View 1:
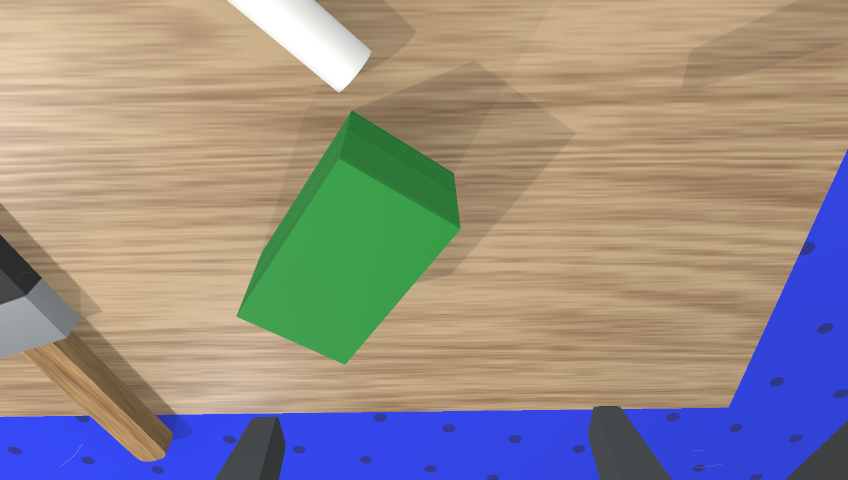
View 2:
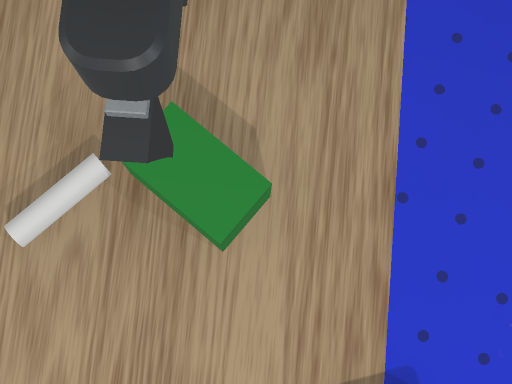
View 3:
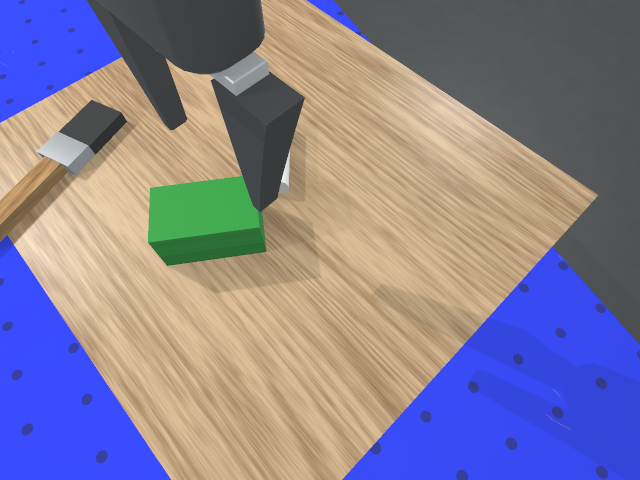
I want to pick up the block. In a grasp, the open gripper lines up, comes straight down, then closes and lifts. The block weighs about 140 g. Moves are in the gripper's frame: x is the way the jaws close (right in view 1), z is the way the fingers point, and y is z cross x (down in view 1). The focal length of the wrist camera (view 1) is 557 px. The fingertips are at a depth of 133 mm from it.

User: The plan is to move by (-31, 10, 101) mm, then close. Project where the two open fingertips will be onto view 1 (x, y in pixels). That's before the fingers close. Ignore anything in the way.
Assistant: (259, 235) and (444, 228)

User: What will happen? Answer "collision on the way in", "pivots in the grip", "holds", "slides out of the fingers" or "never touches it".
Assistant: holds

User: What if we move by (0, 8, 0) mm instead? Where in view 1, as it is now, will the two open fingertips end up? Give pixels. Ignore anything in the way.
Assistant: (287, 448) and (586, 439)

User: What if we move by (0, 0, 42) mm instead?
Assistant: (309, 313) and (555, 304)
